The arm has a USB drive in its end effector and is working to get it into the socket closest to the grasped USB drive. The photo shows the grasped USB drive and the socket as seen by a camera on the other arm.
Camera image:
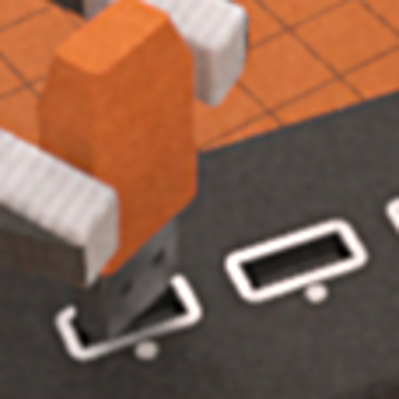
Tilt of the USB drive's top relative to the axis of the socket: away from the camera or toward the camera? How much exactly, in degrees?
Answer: Away, 3 degrees
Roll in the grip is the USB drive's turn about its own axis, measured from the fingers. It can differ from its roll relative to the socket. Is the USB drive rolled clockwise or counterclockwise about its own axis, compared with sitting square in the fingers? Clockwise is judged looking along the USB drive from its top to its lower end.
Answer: Clockwise
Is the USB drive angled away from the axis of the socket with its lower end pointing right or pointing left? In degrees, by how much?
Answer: Left, 1 degree
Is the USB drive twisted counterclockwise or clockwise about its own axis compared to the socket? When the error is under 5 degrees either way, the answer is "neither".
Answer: Counterclockwise
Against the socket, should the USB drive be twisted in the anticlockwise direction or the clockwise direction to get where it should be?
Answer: clockwise
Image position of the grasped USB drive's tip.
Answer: (127, 301)
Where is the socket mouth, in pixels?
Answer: (128, 316)
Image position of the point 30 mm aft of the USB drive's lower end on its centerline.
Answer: (115, 85)
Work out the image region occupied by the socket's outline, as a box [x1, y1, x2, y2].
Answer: [66, 282, 191, 351]
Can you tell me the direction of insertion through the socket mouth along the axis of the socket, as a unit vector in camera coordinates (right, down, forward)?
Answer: [0.01, 0.68, 0.73]
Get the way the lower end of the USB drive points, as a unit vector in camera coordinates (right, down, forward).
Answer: [-0.01, 0.71, 0.70]
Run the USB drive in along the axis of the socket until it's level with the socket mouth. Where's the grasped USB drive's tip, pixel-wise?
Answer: (128, 316)
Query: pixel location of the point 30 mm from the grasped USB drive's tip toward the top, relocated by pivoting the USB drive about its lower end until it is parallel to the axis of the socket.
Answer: (110, 95)
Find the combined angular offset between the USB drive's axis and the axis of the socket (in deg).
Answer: 3 degrees
